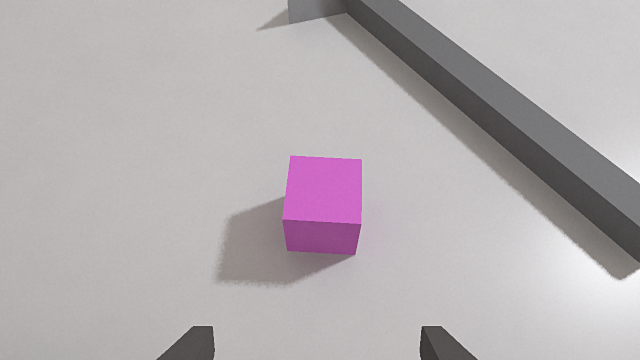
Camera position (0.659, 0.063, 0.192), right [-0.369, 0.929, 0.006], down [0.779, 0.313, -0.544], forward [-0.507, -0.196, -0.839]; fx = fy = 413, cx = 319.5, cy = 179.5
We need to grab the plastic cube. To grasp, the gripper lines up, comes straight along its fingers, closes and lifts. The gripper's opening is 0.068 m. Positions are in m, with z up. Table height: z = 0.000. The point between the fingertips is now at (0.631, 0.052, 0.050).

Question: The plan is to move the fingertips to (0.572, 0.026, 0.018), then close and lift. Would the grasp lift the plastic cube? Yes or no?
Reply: Yes

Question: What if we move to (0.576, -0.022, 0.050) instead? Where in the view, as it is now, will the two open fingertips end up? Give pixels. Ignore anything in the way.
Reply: (128, 148) and (286, 148)

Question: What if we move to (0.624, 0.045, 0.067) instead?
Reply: (193, 296) and (416, 296)

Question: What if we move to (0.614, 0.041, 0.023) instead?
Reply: (225, 302) and (391, 302)

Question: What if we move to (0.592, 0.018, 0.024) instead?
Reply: (203, 237) and (356, 237)
